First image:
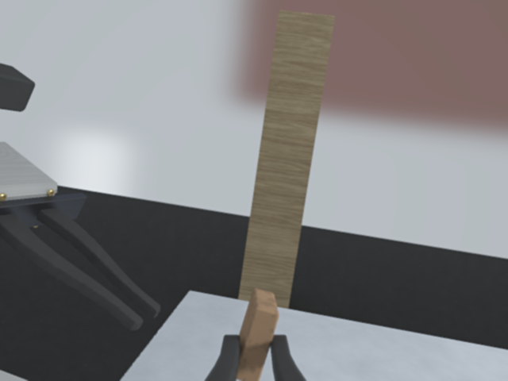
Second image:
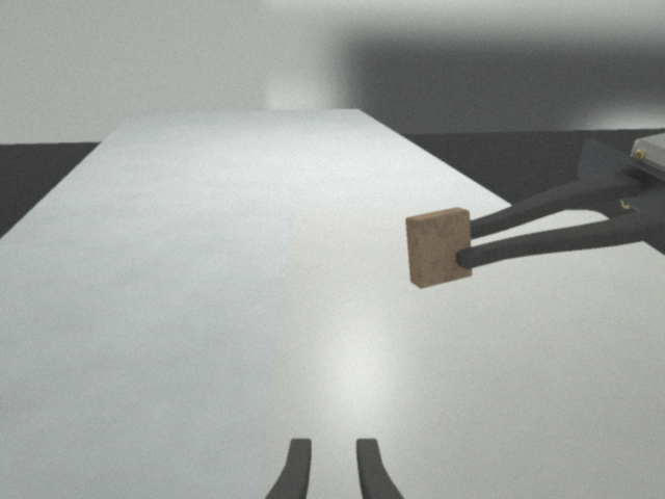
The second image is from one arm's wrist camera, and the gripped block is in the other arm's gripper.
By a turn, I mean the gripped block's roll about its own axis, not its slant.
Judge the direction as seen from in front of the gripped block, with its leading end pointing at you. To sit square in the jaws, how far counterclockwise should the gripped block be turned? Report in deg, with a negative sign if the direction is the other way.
-17

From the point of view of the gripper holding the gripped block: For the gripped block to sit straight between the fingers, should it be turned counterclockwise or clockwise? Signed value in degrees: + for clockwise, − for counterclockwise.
-17

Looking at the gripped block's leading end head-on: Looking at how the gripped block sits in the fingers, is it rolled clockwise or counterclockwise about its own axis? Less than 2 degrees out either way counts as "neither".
Counterclockwise

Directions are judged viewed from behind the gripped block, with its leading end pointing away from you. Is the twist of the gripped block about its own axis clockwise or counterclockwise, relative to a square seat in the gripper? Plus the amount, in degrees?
17 degrees clockwise
